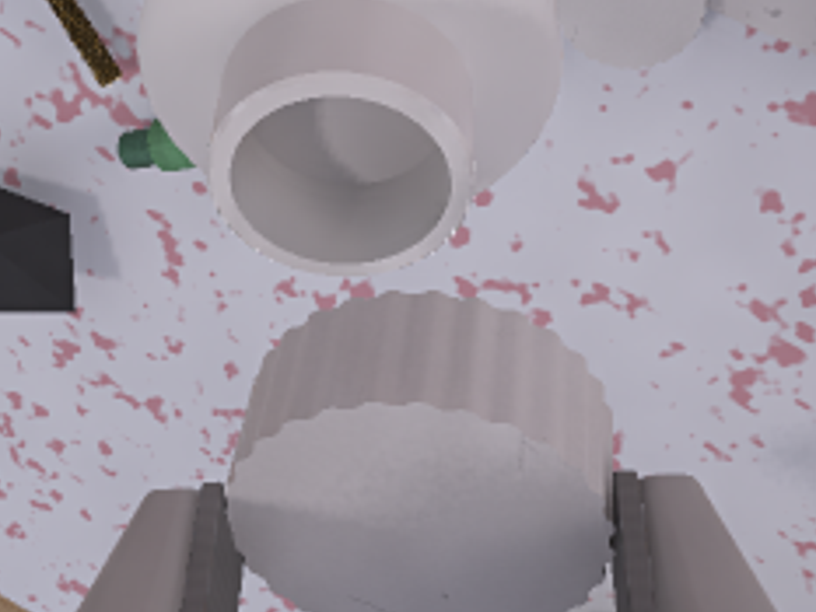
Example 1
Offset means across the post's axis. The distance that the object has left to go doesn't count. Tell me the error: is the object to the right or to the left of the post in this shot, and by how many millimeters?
To the right, 11 millimeters

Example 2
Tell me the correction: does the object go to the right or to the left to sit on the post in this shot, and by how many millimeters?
To the left, 11 millimeters

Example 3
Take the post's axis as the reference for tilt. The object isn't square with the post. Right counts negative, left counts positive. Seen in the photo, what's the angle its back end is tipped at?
5°

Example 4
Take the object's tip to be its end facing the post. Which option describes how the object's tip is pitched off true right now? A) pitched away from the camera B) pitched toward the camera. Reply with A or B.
A

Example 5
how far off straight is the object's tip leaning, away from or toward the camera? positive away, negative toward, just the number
+3°

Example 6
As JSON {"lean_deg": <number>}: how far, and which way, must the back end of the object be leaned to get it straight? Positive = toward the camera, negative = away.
{"lean_deg": -3}

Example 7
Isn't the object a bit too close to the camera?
No
